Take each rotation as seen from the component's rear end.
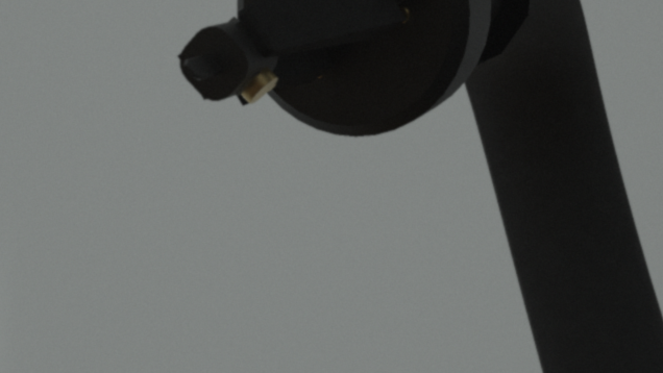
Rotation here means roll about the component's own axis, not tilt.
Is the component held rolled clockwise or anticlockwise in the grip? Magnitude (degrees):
Clockwise, 12.6°
